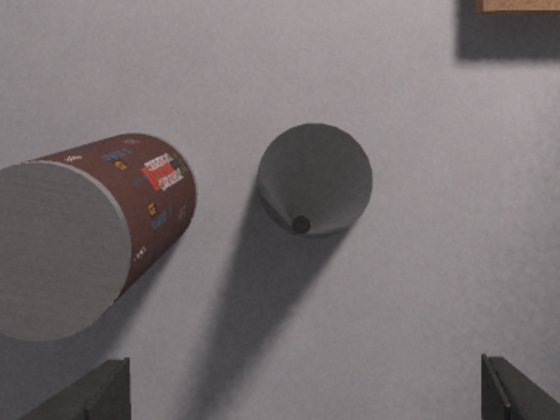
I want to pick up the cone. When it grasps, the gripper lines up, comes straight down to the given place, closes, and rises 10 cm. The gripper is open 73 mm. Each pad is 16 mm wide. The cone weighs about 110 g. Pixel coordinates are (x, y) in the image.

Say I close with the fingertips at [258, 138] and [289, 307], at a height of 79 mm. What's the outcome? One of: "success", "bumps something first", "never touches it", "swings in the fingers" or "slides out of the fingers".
slides out of the fingers
